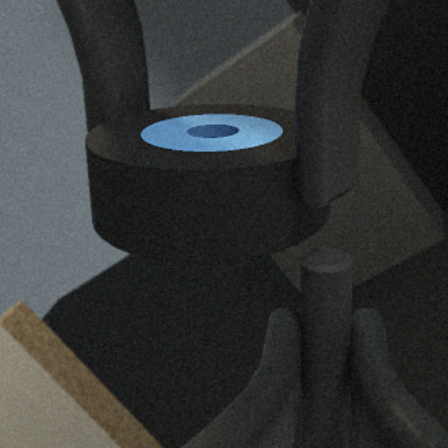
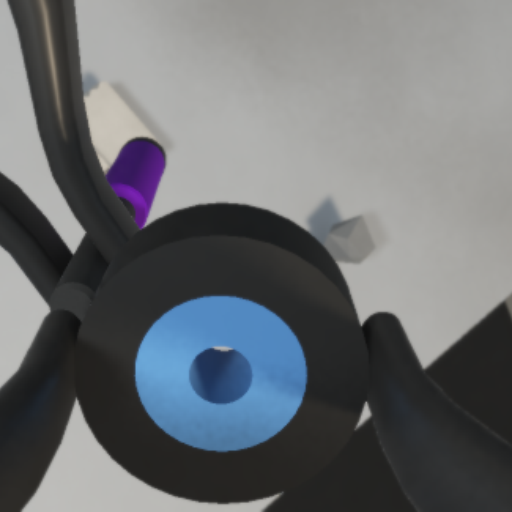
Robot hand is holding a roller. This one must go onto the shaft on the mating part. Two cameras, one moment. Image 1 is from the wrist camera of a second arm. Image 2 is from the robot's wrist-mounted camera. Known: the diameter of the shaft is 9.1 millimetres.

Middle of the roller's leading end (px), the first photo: [215, 211]
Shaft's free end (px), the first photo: [326, 255]
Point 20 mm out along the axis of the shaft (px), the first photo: [327, 146]
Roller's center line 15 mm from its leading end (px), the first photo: [213, 139]
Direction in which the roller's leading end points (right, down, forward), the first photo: [-0.02, 0.96, 0.27]
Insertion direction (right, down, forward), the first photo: [-0.01, 0.97, 0.26]
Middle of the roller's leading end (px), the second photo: [223, 324]
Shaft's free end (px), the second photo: [73, 307]
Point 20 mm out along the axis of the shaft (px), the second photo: [45, 367]
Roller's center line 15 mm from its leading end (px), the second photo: [221, 369]
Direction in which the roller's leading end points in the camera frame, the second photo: [0.03, -0.22, 0.98]
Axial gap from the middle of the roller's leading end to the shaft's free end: 2 mm
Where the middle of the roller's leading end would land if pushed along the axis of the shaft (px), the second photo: [224, 319]
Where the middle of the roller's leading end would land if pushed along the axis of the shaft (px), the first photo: [216, 220]

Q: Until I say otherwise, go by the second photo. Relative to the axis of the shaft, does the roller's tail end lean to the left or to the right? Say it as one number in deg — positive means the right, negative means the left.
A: -1.2

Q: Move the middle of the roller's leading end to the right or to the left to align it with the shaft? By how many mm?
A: Left, 27 mm

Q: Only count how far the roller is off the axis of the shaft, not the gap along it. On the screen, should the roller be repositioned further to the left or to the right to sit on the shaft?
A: It should be repositioned further to the left.

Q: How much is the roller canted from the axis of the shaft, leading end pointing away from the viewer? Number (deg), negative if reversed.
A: 0.2
